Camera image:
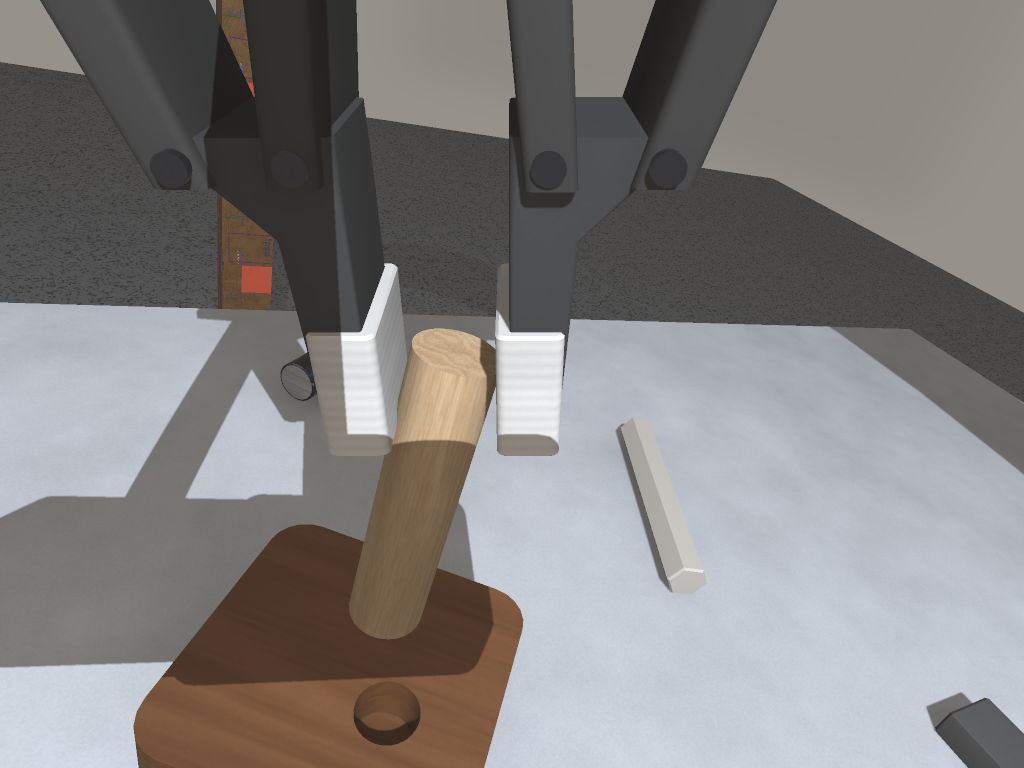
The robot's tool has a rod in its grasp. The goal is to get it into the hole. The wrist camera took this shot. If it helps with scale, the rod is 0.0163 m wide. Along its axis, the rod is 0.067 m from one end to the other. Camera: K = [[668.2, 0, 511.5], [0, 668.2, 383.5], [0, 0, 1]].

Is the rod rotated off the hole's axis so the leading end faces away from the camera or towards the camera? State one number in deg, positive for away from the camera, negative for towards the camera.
-2

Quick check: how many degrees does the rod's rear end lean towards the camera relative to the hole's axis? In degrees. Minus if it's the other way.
-2

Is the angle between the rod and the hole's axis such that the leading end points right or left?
Left

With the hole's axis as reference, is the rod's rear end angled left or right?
Right

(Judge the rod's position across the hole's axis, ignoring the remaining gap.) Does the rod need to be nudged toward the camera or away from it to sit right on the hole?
Toward it

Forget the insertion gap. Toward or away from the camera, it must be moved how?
Toward the camera

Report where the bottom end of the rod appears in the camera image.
(385, 608)

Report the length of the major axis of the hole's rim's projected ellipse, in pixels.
67 px

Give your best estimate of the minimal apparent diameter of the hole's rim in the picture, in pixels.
64 px

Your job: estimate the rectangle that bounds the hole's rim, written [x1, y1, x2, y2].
[353, 681, 420, 745]

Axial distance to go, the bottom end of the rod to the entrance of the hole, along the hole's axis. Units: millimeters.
34.9 mm

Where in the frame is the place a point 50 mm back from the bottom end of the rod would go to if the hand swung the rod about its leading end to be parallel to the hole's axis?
(420, 432)

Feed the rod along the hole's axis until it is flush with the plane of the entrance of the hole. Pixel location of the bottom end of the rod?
(368, 697)
